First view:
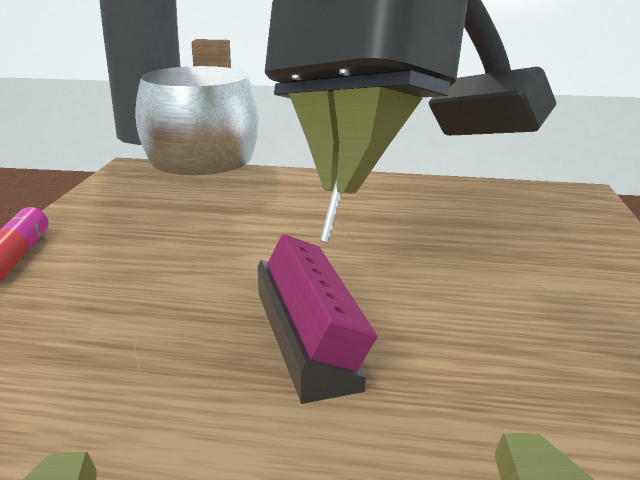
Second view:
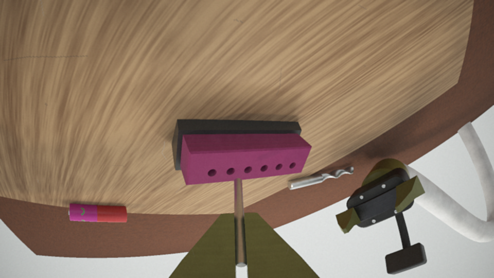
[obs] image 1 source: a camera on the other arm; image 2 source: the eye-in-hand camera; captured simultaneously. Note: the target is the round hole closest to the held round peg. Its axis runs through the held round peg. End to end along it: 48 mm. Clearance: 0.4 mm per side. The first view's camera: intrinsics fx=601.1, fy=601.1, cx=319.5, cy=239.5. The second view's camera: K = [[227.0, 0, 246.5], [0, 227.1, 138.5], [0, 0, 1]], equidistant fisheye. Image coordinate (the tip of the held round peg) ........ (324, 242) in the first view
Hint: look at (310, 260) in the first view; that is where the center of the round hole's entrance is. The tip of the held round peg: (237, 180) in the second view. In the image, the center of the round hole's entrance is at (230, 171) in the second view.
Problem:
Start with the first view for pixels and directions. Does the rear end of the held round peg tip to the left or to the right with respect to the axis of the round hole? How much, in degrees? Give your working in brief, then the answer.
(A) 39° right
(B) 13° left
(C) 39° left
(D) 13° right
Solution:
Tip at (324, 242)
20 mm back along its center line: (335, 199)
If it were straight, that would be at (344, 204)
The difference has a component of 9.9 px to the left
At about 2.21 px/mm, that's 9.9 / 2.21 = 4.5 mm
Its rear end leans asin(4.5 / 20) = 13° that way, so its tip points to the right
=> B
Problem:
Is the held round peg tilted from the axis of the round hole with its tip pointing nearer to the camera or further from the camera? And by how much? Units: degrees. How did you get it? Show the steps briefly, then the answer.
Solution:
If it were straight, the held round peg would be seen about 74° from end-on
It's seen about 91° from end-on
Its rear end leans 91 - 74 = 17° further from the camera, so its tip points nearer to the camera
=> 17° nearer
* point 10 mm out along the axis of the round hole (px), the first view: (320, 241)
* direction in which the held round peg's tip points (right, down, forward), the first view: [-0.25, 0.97, -0.01]
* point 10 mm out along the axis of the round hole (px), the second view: (237, 183)
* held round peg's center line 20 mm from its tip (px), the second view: (239, 210)
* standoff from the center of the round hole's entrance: 10.5 mm
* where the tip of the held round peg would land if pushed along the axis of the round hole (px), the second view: (230, 168)
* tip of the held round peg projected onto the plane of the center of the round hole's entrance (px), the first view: (314, 261)
